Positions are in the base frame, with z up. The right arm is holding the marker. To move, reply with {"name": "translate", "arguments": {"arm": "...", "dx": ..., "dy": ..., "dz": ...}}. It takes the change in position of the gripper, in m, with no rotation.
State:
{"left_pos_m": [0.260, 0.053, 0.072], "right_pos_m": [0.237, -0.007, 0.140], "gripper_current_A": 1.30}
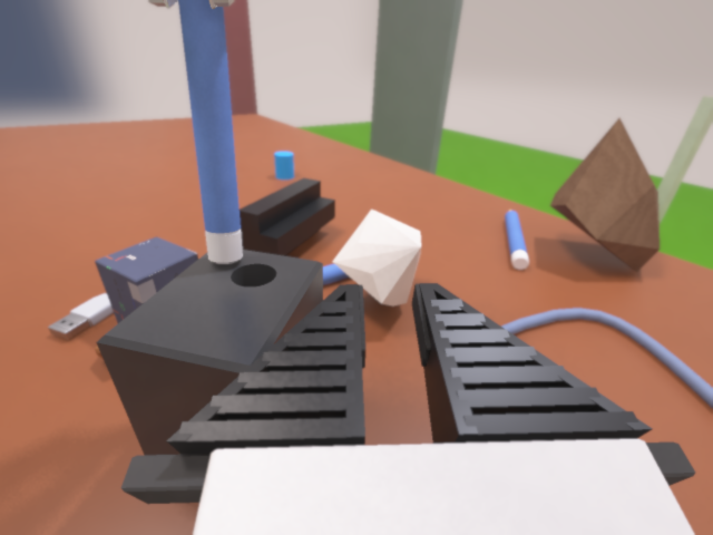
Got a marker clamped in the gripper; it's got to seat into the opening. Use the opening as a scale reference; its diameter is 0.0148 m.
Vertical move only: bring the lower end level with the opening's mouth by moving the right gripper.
{"name": "translate", "arguments": {"arm": "right", "dx": 0.000, "dy": 0.000, "dz": -0.001}}
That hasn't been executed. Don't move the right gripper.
{"name": "translate", "arguments": {"arm": "right", "dx": 0.000, "dy": 0.000, "dz": 0.000}}
